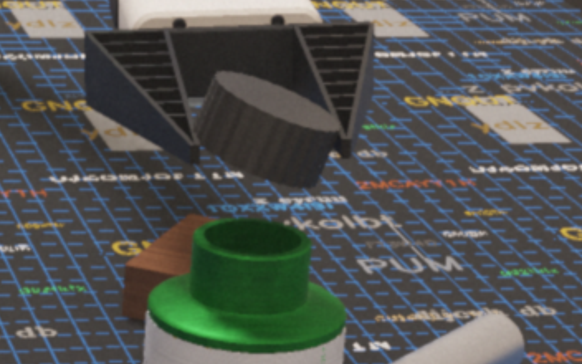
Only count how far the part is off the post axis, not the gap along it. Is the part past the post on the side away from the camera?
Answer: Yes

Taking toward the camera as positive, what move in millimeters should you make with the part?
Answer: 10.5 mm

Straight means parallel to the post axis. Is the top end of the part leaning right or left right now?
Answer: Right

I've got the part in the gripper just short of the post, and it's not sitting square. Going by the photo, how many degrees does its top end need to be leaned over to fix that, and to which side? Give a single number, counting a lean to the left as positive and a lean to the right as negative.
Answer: 18°

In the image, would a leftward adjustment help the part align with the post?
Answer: No

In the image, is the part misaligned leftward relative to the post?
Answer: Yes

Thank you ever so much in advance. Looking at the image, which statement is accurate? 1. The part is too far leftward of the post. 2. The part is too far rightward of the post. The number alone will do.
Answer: 1

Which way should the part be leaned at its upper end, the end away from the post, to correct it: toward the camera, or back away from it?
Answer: Toward the camera
